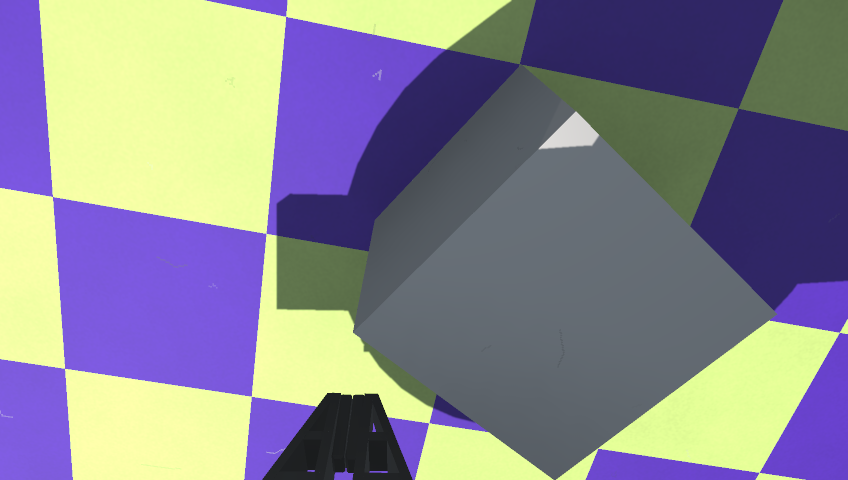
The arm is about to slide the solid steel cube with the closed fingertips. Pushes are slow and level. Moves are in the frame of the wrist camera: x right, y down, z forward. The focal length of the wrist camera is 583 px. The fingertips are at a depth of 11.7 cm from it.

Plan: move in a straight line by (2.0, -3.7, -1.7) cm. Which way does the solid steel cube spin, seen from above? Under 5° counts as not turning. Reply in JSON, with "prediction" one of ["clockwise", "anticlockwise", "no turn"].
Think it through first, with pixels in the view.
The push goes from (353, 401) to (458, 211).
In the view, it goes mostly up.
The center of mass is at (536, 257). Projected to the push's height, it's at (528, 237).
The push's line passes left of the center of mass.
Pushing up, left of the center of mass, turns it clockwise.
Answer: {"prediction": "clockwise"}
